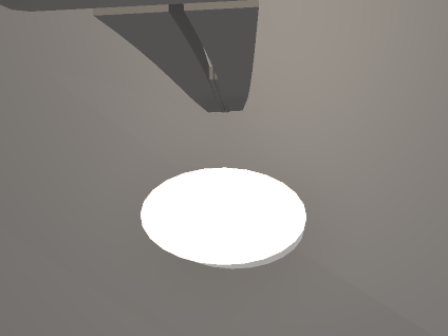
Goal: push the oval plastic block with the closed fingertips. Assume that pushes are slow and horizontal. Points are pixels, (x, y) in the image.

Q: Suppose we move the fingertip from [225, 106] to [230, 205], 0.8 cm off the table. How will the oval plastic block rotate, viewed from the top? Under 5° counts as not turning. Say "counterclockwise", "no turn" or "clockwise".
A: no turn
